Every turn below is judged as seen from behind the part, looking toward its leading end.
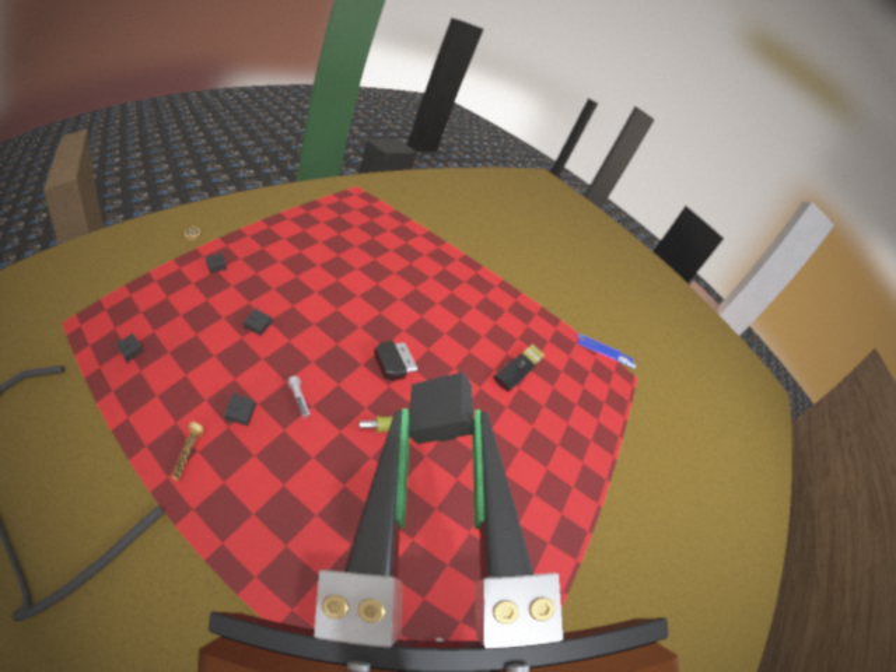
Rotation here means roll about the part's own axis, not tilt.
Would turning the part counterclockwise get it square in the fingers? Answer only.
No

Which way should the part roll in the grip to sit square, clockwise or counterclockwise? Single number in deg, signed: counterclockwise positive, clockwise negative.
-25
